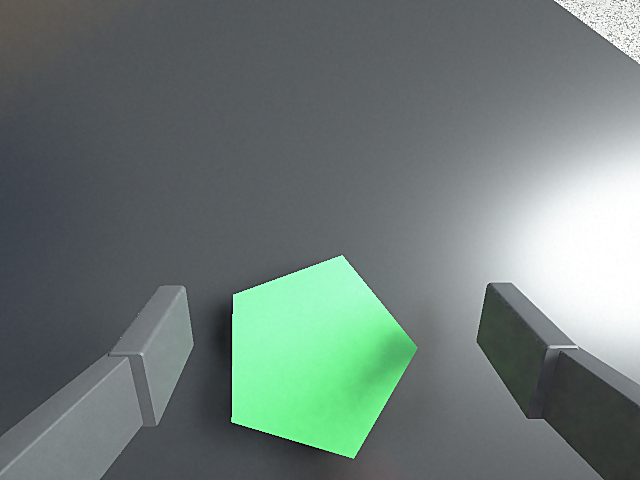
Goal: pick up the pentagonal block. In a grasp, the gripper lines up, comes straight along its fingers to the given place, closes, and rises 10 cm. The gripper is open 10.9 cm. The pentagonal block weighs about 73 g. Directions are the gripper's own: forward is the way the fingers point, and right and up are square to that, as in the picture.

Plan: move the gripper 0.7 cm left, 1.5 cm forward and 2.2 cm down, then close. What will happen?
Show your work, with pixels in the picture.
Open fingertips: (189, 342) and (442, 338)
Their height above the table: 1.3 cm
Way in: clear.
The fingers overlap it by 1.5 cm from their tips.
Width at the pads: 7.7 cm
Once gripped, the pads press on it head-on.
Weight: about 73 g
Center of mass: (315, 351)
The pads can hold that.
Answer: It's held firmly, and lifts cleanly.
